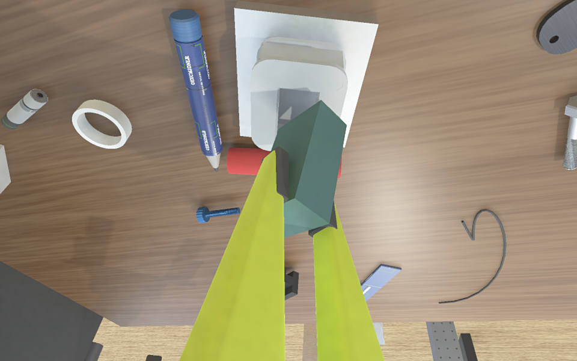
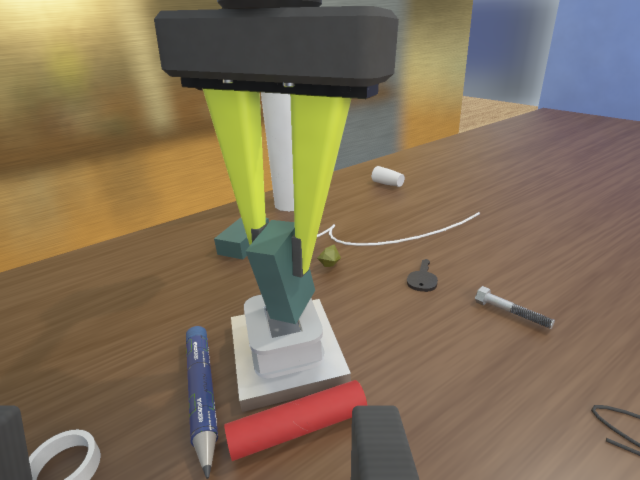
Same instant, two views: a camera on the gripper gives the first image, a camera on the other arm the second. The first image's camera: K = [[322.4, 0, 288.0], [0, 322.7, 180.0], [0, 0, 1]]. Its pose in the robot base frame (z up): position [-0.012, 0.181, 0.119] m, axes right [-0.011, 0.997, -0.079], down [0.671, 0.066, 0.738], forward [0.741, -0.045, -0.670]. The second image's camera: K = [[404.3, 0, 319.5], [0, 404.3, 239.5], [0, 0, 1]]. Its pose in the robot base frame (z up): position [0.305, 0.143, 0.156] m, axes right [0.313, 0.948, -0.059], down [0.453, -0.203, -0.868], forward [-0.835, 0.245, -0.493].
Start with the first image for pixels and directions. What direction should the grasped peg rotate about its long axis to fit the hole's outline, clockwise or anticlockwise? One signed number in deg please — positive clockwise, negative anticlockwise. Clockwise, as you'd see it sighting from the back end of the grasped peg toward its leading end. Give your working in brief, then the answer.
Across its leading end, its midline runs from (298, 115) to (324, 137)
Matched to the hole, that would run from (293, 123) to (329, 130)
So it's rolled about 39° clockwise
So: -39

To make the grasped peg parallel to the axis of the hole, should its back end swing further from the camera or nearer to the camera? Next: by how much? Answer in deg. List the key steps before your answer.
Leading end at (311, 126)
50 mm back along its center line: (289, 206)
If it were straight, that would be at (307, 203)
The difference has a component of 6.3 px further from the camera
At about 1.48 px/mm, that's 6.3 / 1.48 = 4.3 mm
Its back end leans asin(4.3 / 50) = 5° that way, so its leading end points nearer to the camera
So: nearer, 5°

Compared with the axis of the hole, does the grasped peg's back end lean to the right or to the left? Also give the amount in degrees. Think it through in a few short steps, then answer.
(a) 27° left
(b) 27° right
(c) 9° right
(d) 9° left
Leading end at (311, 126)
50 mm back along its center line: (289, 206)
If it were straight, that would be at (307, 203)
The difference has a component of 17.8 px to the left
At about 2.4 px/mm, that's 17.8 / 2.4 = 7.4 mm
Its back end leans asin(7.4 / 50) = 9° that way, so its leading end points to the right
So: d
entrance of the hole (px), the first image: (295, 117)
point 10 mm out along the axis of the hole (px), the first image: (294, 128)
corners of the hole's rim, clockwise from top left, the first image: (279, 89), (317, 93), (309, 141), (276, 137)
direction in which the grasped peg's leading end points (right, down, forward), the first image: [0.23, -0.77, 0.59]
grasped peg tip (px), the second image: (293, 304)
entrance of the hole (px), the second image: (282, 318)
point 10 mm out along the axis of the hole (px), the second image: (280, 306)
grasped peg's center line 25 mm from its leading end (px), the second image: (285, 276)
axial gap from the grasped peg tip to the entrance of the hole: 8.8 mm
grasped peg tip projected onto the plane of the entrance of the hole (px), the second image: (294, 314)
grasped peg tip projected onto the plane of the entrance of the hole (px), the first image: (312, 116)
